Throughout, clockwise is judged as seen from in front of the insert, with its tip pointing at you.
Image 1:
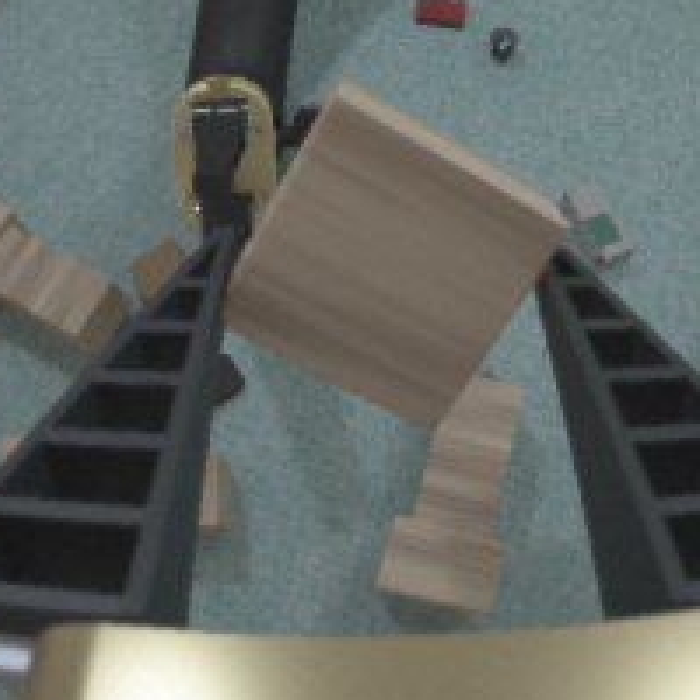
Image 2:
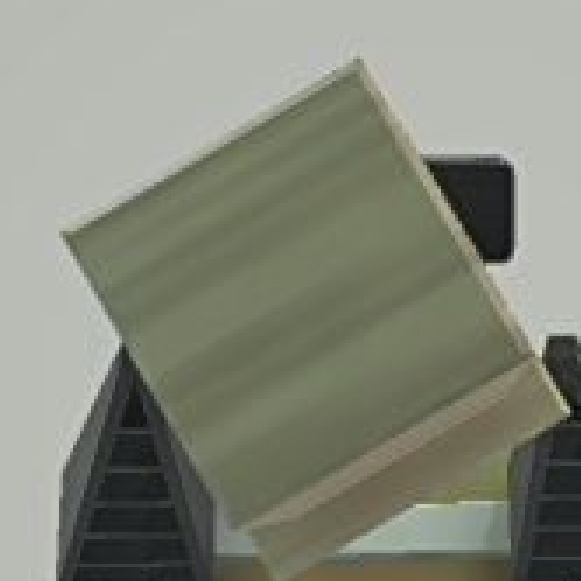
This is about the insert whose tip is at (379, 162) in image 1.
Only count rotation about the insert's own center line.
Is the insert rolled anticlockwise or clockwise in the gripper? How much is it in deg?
Anticlockwise, 29°
